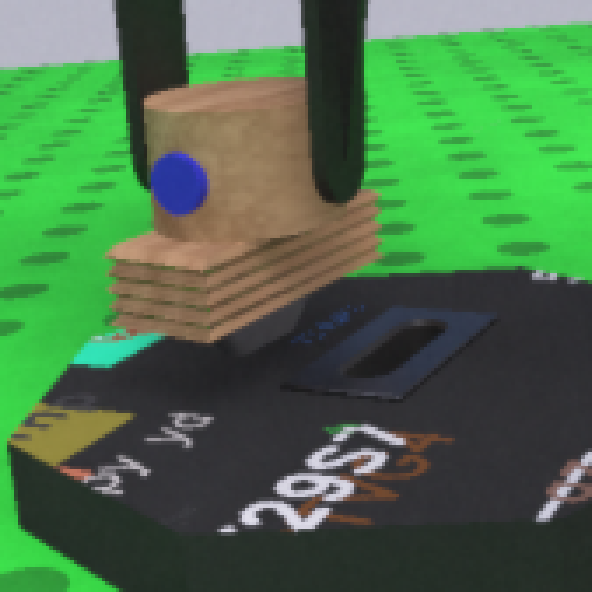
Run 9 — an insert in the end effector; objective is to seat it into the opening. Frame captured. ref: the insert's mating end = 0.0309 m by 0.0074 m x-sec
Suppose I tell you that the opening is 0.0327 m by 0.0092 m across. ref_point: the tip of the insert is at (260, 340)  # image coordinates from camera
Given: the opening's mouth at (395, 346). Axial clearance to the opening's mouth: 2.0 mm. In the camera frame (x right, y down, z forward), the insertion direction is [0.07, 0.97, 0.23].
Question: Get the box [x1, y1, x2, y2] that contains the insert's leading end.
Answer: [221, 325, 297, 357]

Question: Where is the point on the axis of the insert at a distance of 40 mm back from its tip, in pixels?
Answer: (246, 137)

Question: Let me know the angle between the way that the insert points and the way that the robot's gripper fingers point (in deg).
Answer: 0 deg

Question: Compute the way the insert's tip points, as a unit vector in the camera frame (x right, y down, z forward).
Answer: [0.04, 0.97, 0.24]

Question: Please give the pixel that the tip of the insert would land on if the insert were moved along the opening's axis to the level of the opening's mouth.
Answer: (261, 350)

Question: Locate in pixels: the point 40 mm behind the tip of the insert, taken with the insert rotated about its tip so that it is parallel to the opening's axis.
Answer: (240, 137)

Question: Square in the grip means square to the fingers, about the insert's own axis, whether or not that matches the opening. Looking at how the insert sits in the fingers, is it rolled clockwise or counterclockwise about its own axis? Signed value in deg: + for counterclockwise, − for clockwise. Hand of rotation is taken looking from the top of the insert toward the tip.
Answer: -8

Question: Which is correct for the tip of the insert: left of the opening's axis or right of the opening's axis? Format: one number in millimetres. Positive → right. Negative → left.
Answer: -25.9

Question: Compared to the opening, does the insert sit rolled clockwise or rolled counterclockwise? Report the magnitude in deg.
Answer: Clockwise, 6 deg

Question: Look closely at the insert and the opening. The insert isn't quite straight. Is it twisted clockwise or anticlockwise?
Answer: clockwise

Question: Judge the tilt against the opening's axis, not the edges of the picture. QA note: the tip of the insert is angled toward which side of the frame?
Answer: Left

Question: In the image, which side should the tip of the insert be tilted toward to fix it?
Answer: Right

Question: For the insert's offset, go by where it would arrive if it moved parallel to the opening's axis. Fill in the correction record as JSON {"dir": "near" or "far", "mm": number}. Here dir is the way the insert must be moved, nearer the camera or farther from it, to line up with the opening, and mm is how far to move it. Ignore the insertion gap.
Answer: {"dir": "near", "mm": 5.0}

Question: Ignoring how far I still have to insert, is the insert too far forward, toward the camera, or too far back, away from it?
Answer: It's too far back.
